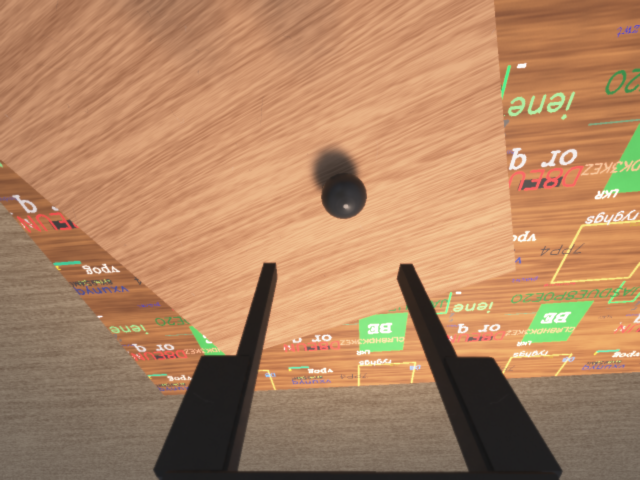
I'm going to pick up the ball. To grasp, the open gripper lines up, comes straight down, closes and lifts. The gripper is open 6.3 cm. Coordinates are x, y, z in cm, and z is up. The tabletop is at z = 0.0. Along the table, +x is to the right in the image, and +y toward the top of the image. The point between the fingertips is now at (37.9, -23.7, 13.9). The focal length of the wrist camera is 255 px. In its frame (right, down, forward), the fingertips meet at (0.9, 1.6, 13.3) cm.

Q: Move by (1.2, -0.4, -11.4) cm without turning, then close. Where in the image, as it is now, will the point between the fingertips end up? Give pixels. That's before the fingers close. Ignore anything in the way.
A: (343, 191)

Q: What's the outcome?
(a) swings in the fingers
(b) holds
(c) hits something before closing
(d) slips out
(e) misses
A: b
